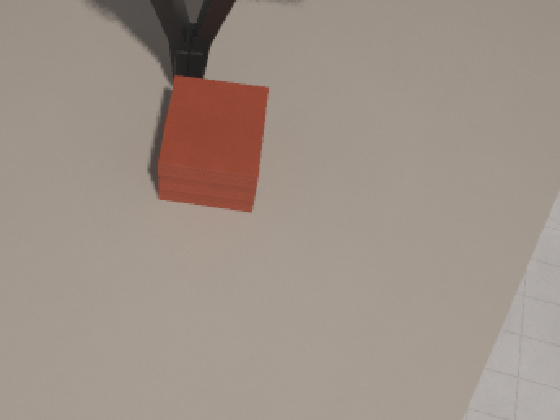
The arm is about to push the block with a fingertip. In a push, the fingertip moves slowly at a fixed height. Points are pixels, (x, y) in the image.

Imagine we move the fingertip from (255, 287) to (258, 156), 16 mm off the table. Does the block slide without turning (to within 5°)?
No.
